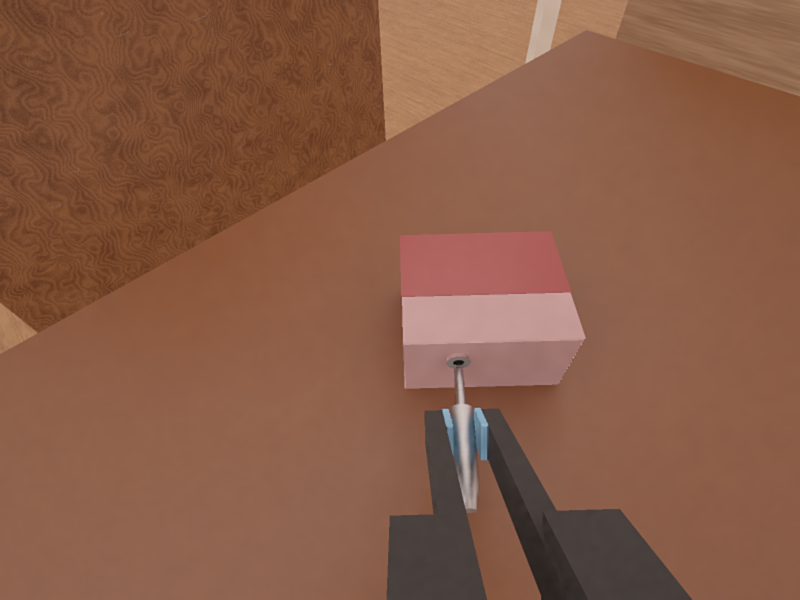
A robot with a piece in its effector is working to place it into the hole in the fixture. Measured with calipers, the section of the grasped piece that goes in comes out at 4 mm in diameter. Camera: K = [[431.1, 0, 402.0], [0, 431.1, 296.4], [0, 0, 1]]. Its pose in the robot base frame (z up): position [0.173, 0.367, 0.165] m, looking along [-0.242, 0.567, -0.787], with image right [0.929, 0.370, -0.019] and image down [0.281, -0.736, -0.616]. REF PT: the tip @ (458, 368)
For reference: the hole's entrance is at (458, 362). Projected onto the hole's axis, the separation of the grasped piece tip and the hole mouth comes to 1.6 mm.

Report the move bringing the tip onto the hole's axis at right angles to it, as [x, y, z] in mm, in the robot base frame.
[0.1, 0.0, 2.1]
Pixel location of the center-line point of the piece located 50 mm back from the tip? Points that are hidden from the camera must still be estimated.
(467, 498)
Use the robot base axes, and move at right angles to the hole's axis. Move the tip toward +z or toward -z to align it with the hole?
+z
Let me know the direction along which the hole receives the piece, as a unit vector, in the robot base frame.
[-0.39, 0.92, 0.00]
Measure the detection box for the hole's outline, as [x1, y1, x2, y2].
[452, 359, 464, 365]
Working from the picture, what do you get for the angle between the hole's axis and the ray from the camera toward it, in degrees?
61°
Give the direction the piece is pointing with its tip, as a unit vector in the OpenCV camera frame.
[0.02, -0.77, 0.64]
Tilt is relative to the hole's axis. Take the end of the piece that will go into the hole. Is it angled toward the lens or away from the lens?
Away from the lens
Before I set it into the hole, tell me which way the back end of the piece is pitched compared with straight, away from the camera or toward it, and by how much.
Toward the camera by 2°
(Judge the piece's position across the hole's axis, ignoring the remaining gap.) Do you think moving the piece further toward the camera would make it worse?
No
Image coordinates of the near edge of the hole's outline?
(458, 359)
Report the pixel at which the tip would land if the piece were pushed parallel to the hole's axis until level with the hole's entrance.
(457, 365)
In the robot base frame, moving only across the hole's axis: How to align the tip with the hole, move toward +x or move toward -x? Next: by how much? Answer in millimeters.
+x, 0.1 mm
